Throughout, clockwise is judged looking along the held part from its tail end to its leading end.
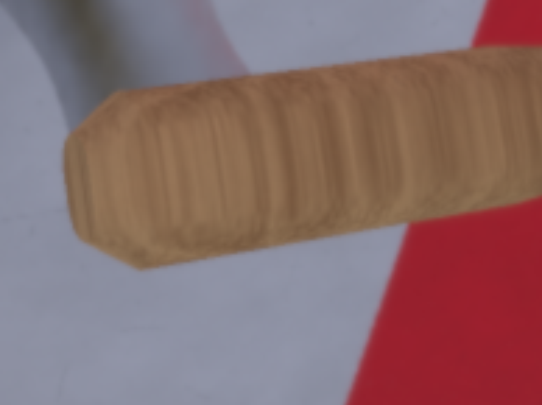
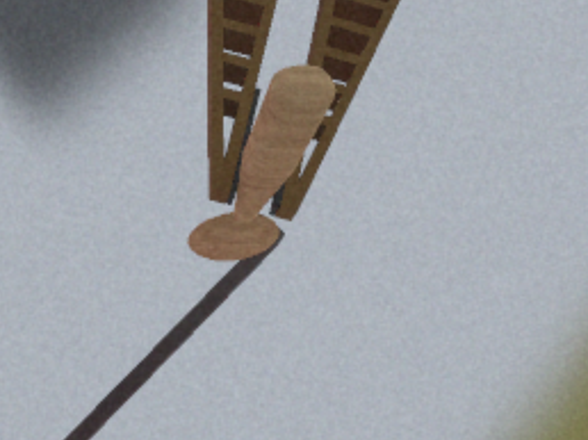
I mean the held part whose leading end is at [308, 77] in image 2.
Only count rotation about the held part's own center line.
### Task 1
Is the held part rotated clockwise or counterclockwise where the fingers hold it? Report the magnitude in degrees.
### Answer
Clockwise, 15°
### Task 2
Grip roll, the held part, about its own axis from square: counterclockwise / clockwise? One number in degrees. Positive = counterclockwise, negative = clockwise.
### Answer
-15
